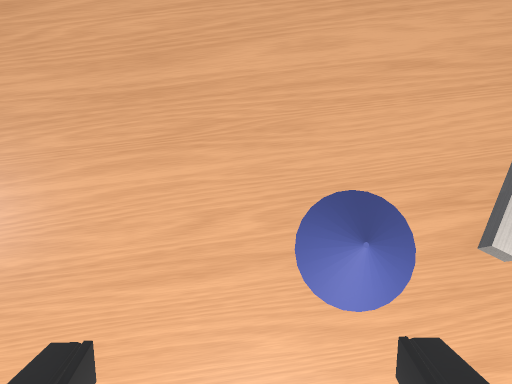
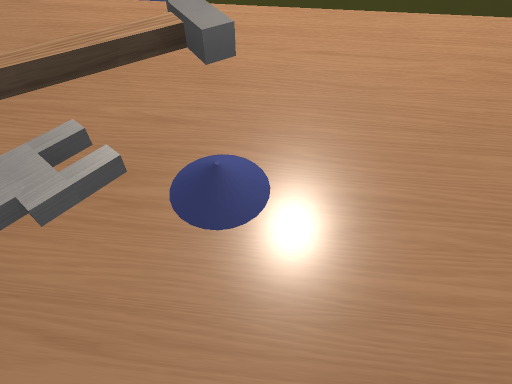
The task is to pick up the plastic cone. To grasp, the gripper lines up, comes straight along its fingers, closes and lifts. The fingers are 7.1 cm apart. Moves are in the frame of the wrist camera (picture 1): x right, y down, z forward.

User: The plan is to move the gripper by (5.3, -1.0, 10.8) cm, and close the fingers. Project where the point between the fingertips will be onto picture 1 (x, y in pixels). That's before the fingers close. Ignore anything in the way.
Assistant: (365, 253)

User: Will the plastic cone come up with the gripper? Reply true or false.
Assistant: false

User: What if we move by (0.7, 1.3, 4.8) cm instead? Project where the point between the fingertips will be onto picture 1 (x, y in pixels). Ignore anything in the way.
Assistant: (269, 347)

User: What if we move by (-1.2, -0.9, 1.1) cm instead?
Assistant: (202, 309)

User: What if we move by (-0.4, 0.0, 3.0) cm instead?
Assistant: (235, 324)

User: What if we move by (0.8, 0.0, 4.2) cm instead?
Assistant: (273, 312)

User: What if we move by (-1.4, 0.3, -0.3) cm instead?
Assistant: (184, 373)

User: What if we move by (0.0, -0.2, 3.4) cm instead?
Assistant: (249, 310)
